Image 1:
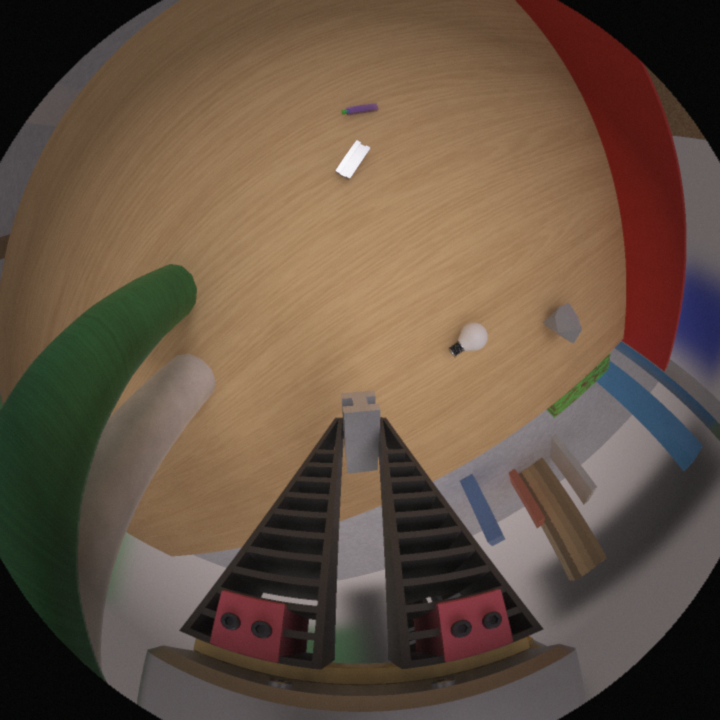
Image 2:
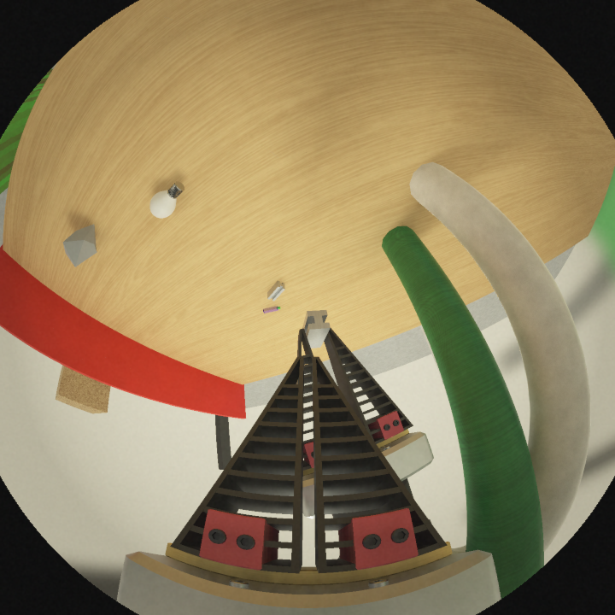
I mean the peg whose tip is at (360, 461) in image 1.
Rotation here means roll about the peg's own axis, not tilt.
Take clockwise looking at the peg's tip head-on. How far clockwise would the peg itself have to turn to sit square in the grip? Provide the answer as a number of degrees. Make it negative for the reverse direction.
-8
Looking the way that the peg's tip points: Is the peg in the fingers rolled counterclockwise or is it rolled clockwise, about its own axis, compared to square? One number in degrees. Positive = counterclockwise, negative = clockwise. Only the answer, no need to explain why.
+8
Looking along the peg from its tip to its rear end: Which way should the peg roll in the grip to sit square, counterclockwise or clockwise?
Counterclockwise
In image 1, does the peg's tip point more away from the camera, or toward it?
Away
